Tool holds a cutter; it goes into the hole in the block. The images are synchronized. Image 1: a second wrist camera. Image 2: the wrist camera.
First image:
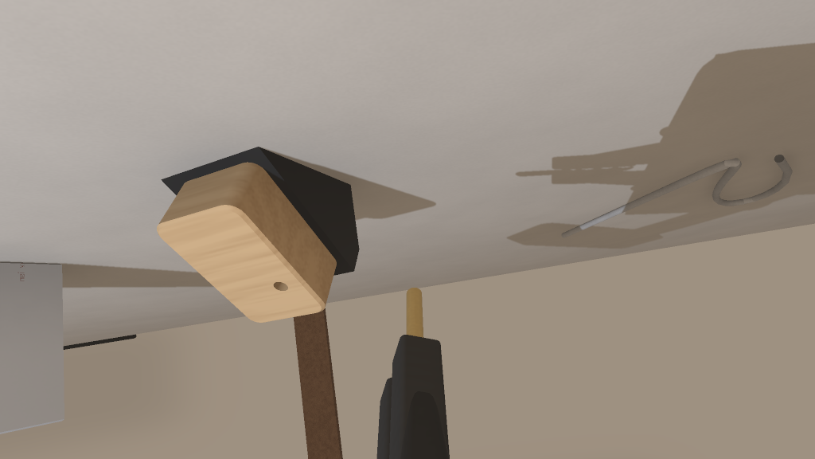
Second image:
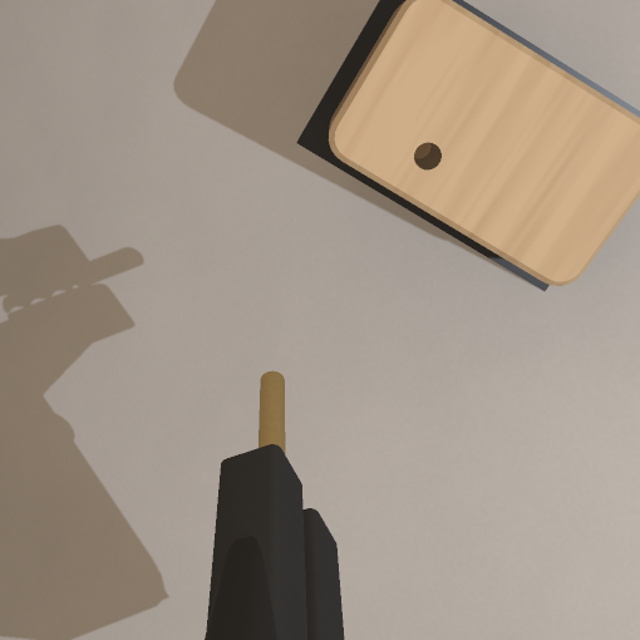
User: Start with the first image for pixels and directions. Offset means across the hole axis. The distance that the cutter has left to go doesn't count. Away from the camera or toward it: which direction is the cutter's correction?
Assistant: Away from the camera.
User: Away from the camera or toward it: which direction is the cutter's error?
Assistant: Toward the camera.
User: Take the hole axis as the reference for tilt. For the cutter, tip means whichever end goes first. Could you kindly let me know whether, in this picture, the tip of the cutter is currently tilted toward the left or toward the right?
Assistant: The tip is tilted toward the left.
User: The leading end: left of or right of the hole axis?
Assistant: Right
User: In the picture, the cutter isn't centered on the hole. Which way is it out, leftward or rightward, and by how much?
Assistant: Rightward, 32.1 mm
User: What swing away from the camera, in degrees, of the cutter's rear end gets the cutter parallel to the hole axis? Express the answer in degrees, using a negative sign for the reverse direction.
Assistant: +16
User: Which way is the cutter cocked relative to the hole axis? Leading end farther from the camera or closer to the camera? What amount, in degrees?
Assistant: 16° farther
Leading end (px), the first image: (414, 292)
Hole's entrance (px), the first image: (280, 286)
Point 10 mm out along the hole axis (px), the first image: (269, 318)
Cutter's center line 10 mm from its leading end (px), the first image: (414, 322)
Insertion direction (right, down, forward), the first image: [0.11, -0.72, 0.69]
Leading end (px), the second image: (272, 379)
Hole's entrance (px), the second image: (427, 156)
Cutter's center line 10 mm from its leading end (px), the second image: (272, 425)
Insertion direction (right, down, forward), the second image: [0.07, -0.27, 0.96]
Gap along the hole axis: 7.9 mm
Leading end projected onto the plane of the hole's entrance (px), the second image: (276, 359)
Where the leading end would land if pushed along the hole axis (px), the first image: (417, 266)
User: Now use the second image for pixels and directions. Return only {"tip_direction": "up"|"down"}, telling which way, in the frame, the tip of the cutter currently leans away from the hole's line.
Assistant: {"tip_direction": "up"}
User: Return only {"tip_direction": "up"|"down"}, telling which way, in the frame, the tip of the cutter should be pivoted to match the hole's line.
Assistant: {"tip_direction": "down"}
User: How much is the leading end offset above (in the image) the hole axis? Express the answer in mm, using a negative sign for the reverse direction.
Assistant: -31.7
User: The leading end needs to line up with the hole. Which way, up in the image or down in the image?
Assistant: Up
